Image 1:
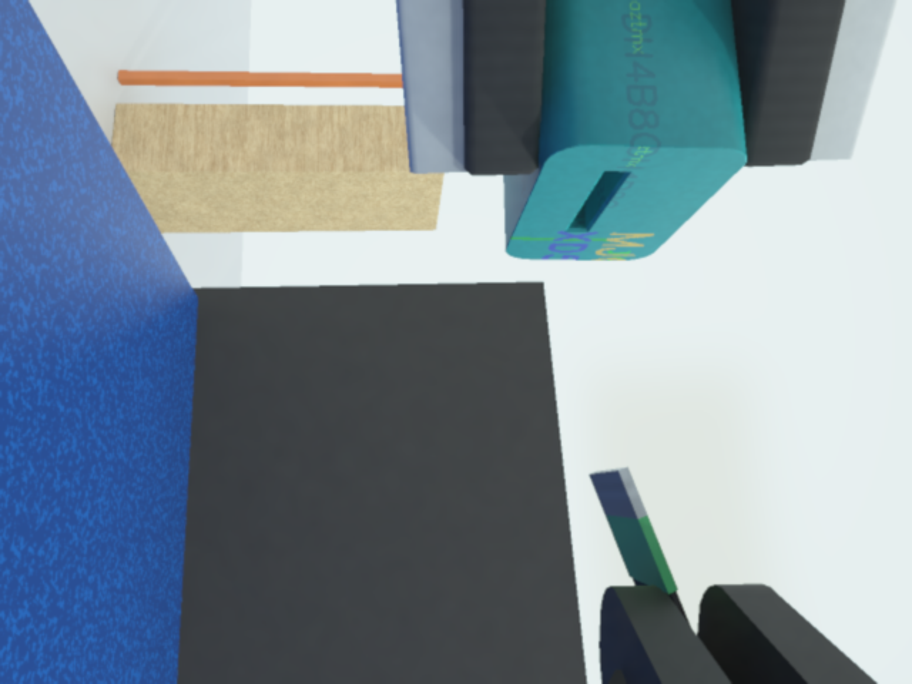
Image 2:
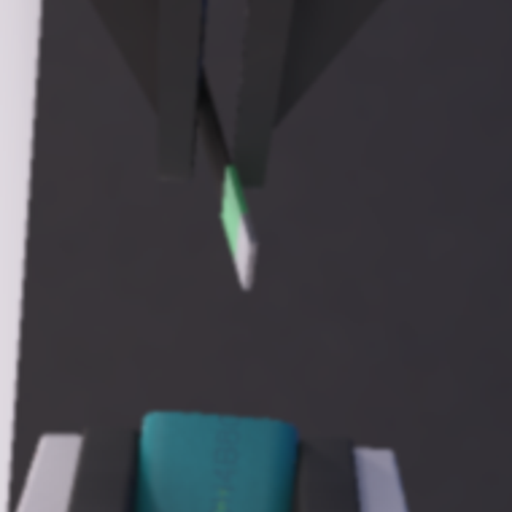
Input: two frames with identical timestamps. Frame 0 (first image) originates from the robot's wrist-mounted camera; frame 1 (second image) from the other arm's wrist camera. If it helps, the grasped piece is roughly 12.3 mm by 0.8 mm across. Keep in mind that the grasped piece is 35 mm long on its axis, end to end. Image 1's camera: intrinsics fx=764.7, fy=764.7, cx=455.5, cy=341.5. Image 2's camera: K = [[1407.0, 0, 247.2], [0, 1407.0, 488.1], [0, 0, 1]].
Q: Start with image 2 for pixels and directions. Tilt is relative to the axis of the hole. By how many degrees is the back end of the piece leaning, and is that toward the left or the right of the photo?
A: 20°, toward the left.
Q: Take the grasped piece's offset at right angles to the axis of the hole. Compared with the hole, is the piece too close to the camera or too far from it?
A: Too far
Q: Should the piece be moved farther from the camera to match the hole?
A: No
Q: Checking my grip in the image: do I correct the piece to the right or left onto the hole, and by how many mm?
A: Right, 1 mm
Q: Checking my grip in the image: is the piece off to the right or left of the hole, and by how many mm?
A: Left, 1 mm
